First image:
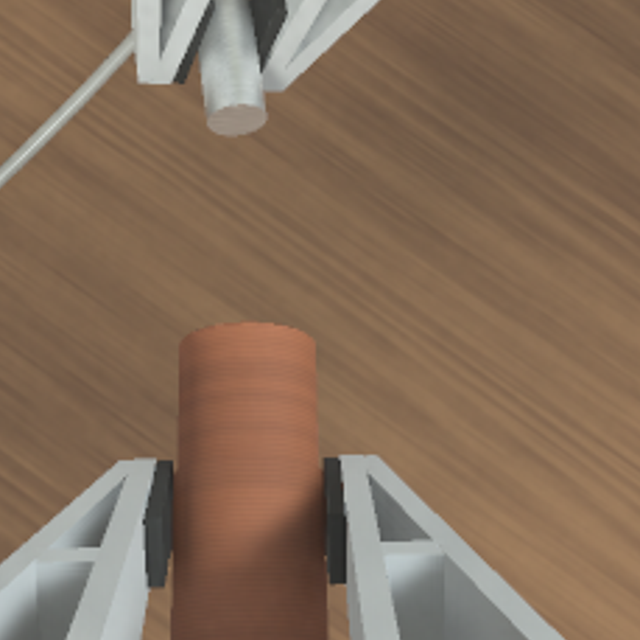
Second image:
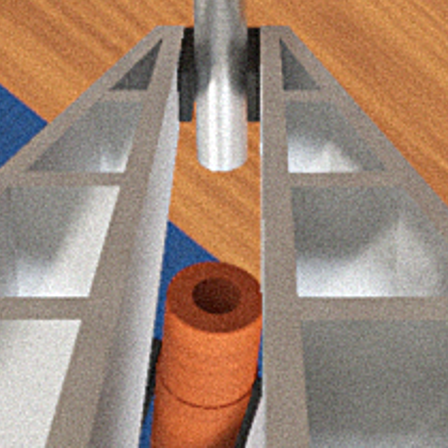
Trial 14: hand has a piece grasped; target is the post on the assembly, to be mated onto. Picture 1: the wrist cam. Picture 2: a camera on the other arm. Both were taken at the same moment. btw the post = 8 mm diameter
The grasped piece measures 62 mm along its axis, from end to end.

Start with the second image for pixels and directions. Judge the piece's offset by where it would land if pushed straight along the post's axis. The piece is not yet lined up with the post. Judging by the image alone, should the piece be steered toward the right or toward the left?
Toward the right
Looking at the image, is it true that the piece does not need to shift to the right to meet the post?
No
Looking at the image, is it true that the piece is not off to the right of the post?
Yes
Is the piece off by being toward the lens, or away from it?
Away from the lens, 3 mm.
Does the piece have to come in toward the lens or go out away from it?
in
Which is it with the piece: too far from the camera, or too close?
Too far from the camera, 3 mm.
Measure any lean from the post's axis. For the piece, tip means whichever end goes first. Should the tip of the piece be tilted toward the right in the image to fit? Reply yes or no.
no
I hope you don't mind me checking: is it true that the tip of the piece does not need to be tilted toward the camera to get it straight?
Yes
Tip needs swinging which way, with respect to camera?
Away from the camera.
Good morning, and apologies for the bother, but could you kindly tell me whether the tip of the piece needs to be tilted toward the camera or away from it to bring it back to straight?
Away
